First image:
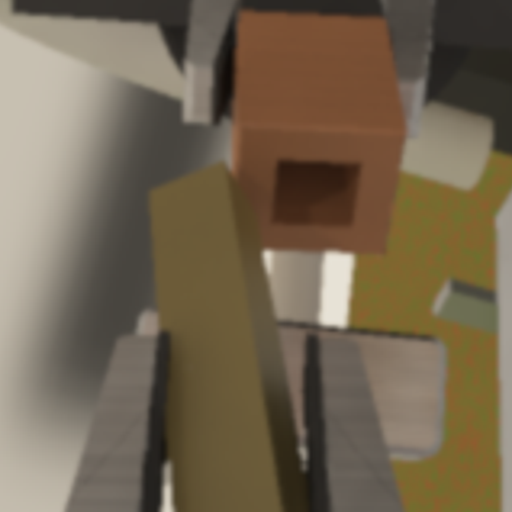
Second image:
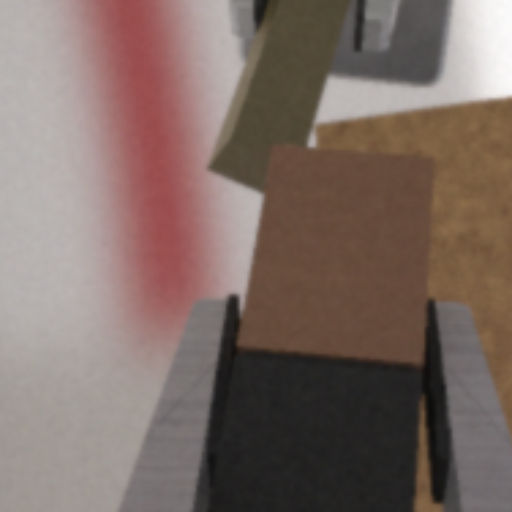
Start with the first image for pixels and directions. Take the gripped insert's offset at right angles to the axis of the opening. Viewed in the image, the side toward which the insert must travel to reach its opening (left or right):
Right
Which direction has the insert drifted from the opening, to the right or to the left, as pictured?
It has drifted to the left.
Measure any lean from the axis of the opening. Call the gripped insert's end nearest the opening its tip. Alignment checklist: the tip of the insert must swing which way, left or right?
right
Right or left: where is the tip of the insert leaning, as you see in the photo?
left
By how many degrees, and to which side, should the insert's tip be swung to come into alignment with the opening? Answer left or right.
7 degrees, right
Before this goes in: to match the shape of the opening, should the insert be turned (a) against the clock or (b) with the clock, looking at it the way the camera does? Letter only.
b
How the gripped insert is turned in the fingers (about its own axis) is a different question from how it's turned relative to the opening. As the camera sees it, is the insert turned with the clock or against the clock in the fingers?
against
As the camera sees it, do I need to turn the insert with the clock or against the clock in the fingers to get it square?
with
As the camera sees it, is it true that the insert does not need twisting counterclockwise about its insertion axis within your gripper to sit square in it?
Yes
